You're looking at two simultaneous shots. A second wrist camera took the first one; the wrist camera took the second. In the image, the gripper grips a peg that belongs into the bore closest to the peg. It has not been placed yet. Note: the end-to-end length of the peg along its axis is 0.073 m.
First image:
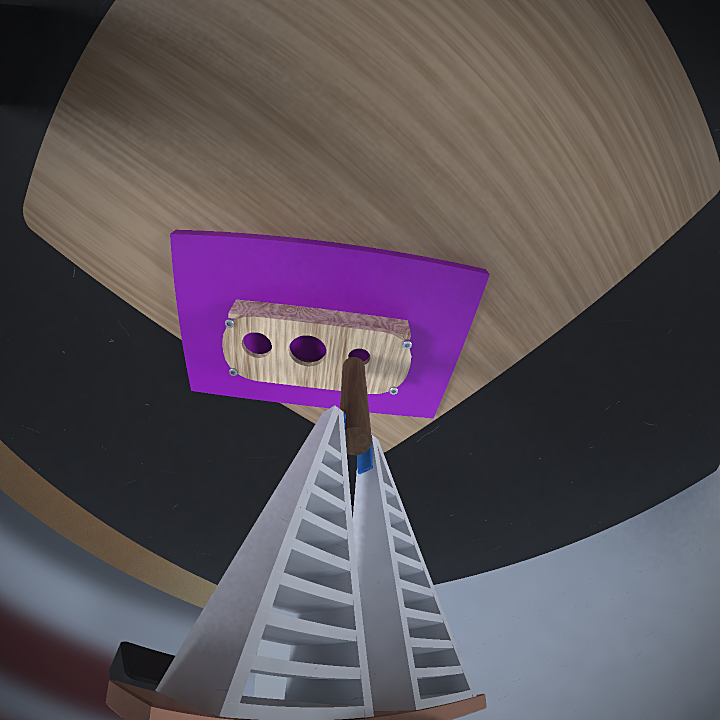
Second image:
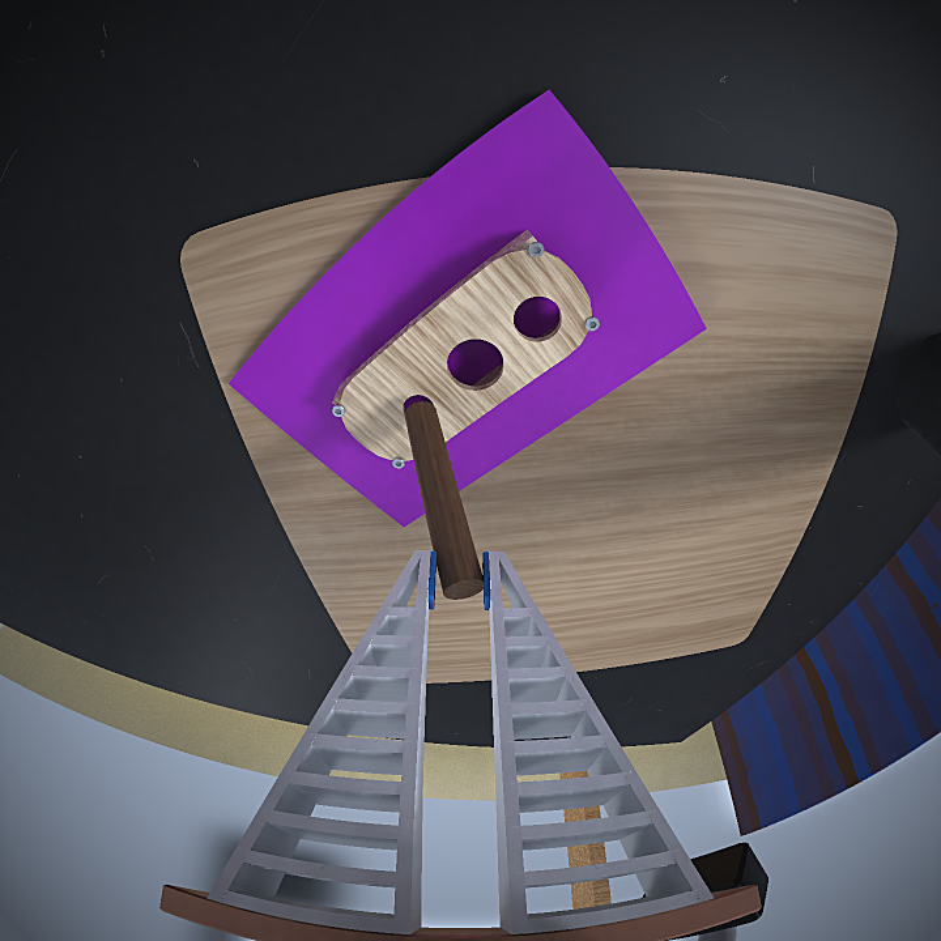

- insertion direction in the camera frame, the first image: [-0.02, -0.63, 0.78]
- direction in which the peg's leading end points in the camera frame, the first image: [-0.04, -0.36, 0.93]
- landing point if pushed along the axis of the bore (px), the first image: (353, 358)
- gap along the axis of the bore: 8.2 mm
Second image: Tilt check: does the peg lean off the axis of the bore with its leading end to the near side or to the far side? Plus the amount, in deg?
9.8 degrees to the near side
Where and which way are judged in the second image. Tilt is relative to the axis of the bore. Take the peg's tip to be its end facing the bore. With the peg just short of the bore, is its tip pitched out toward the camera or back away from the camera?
Out toward the camera
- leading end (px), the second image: (420, 413)
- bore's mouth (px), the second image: (418, 408)
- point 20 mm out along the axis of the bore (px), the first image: (359, 381)
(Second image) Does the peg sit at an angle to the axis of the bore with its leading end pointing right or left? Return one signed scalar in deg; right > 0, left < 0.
-15.0
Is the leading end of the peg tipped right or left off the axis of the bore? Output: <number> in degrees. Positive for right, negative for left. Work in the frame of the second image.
-15.0
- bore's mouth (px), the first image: (359, 357)
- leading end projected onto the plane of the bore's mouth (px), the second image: (422, 403)
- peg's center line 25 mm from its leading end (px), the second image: (432, 463)
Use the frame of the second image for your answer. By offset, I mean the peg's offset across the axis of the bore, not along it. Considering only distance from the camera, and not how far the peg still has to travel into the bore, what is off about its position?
It is too close to the camera
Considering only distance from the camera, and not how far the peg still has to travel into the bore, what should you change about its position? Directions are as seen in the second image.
Move it farther from the camera
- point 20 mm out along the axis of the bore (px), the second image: (414, 437)
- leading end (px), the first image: (353, 367)
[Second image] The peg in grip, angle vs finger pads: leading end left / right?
left
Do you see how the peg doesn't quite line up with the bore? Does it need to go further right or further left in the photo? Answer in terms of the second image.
It needs to go further left.
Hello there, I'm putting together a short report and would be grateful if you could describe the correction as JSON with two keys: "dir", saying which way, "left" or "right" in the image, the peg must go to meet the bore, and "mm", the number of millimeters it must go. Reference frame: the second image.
{"dir": "left", "mm": 1.0}
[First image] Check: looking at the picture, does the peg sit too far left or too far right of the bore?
Too far left
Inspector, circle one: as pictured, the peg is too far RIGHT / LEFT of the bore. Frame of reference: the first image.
Left
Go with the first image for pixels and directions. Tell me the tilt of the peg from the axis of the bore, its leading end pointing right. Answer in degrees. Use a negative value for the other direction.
-0.7
